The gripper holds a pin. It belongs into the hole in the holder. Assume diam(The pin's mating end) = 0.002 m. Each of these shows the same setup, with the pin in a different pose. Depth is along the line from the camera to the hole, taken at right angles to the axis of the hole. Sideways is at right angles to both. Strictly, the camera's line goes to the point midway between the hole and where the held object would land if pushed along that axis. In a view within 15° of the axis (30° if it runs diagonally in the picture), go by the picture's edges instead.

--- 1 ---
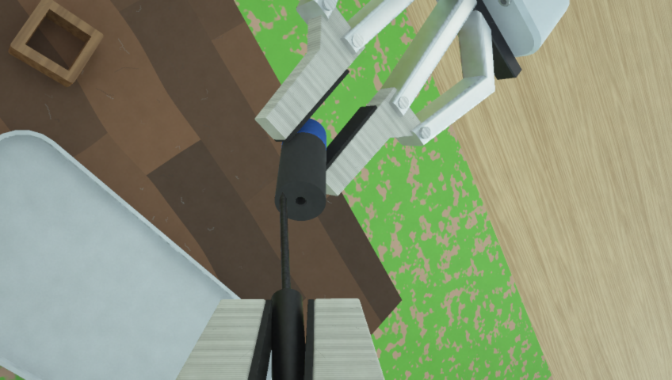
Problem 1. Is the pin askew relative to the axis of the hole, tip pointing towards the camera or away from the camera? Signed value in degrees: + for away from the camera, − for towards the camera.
+1

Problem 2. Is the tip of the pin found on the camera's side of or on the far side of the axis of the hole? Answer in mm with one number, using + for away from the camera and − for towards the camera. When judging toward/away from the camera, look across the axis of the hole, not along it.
-6.5

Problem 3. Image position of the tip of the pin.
(282, 192)

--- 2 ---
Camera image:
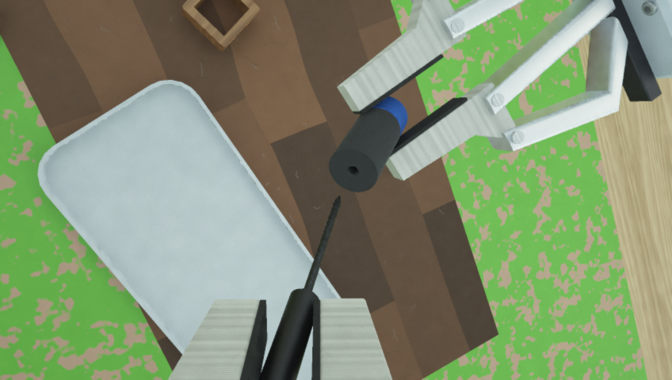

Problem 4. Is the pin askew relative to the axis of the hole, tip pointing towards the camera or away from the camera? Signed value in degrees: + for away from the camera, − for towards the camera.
+4

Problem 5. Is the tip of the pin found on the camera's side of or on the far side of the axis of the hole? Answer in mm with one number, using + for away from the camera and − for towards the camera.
+0.9

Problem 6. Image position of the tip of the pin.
(339, 195)

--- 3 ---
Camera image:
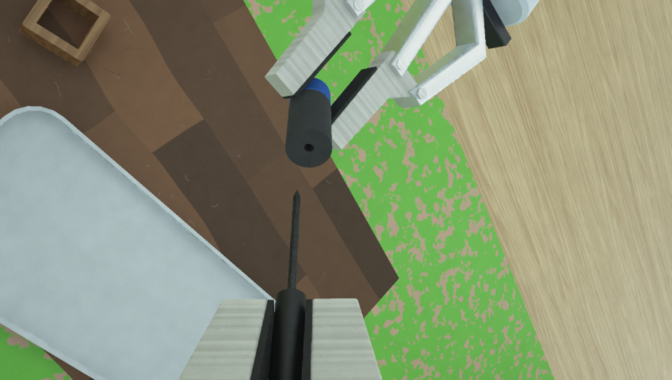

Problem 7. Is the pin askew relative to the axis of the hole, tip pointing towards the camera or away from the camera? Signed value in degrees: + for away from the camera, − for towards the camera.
0

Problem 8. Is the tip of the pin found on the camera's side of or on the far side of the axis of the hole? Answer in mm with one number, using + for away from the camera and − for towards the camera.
-3.0

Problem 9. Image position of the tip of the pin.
(297, 190)

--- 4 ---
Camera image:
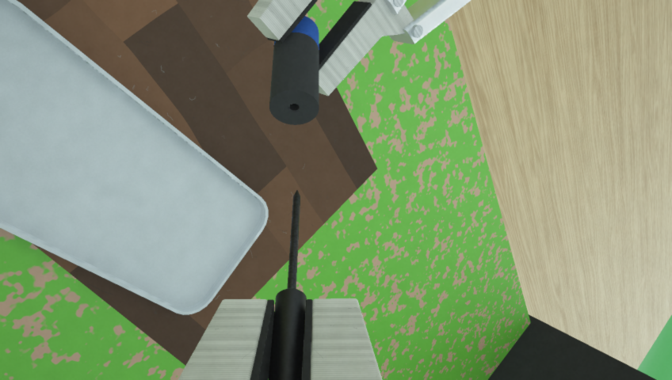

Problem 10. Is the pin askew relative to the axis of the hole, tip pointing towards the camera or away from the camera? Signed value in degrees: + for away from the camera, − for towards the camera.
+16

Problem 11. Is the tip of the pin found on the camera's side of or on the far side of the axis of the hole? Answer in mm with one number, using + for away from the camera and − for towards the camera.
+2.8

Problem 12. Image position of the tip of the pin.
(297, 190)

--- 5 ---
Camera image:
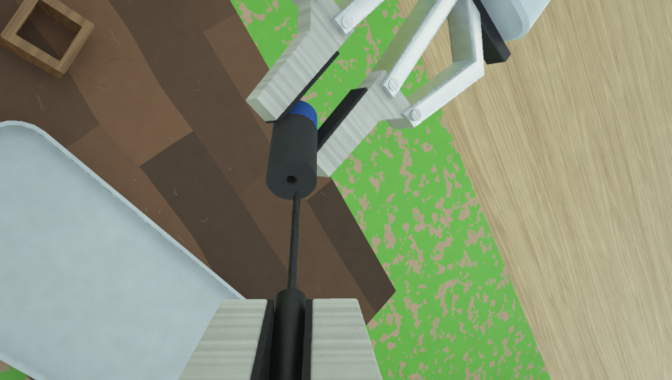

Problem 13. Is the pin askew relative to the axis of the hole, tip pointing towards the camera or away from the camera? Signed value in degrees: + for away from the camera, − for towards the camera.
0

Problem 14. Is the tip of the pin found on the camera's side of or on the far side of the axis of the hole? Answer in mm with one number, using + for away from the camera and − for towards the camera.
-3.9

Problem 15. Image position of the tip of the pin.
(297, 190)

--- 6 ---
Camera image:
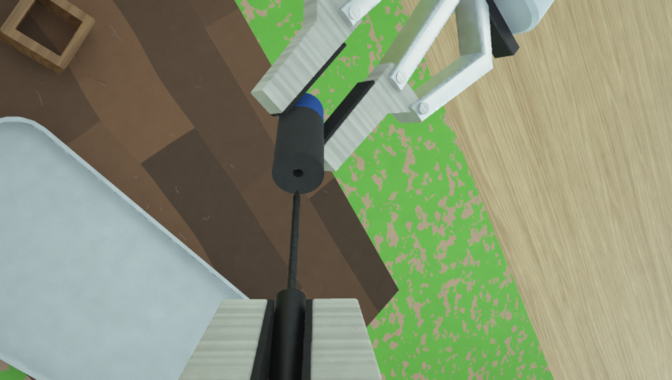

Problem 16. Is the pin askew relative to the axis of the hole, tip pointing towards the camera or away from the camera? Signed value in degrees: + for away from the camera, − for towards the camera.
0

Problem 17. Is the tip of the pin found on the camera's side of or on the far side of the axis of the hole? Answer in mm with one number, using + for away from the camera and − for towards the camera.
0.0

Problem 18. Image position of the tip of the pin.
(297, 190)

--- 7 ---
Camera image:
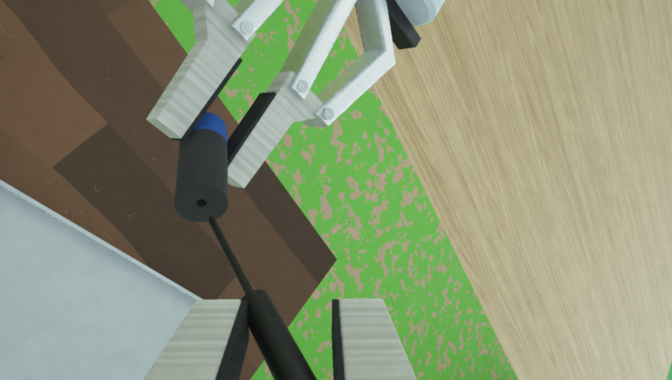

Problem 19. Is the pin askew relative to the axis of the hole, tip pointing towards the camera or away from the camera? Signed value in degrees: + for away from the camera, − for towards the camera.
+16

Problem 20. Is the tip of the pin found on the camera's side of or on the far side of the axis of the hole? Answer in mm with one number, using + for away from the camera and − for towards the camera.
-2.4

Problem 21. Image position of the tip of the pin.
(209, 216)

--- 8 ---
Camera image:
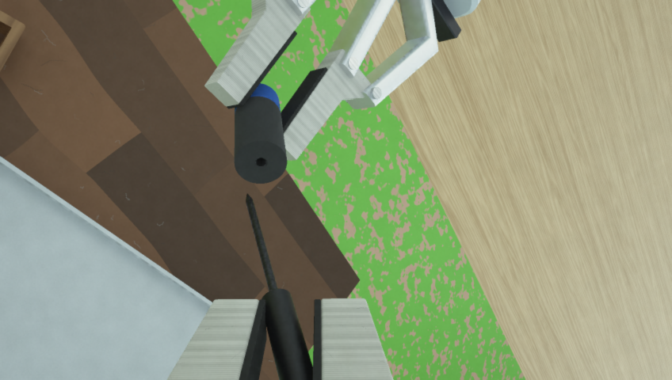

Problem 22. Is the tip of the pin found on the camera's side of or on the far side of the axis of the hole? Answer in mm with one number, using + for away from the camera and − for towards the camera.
+2.5

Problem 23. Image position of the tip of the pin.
(247, 193)
